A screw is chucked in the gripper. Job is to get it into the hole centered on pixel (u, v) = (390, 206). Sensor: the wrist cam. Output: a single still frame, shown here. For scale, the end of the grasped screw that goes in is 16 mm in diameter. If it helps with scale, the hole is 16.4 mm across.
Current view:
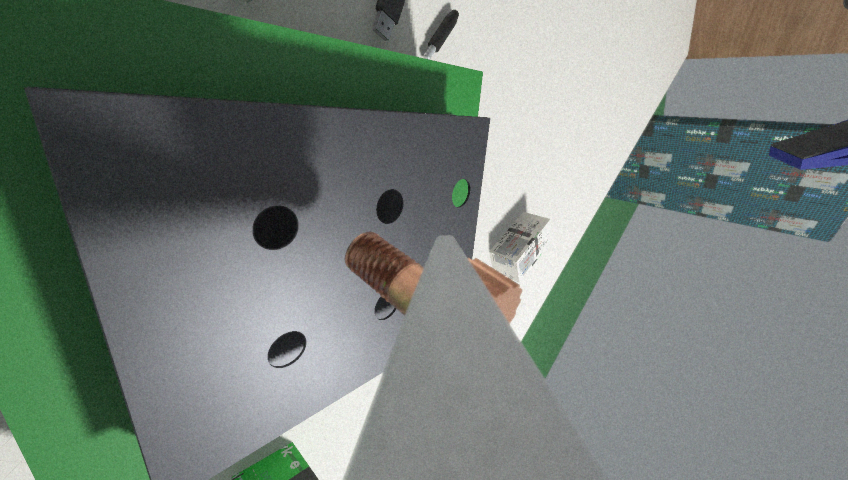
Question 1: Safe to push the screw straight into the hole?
Not yet. Swing the screw's rear end 9° toward the top of the picture and 9° nearer to the camera, pivoting on its leading end. Move the screw 20 mm toward the top of the picture and 27 mm further from the camera. Then slide it straight in.
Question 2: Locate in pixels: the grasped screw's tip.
[361, 250]
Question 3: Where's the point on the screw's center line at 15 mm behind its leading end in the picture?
[390, 272]
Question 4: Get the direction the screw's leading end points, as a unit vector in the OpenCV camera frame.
[-0.72, -0.47, 0.50]
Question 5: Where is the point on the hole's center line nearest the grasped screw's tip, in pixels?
[427, 220]
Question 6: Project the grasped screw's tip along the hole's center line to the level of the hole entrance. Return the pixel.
[326, 231]
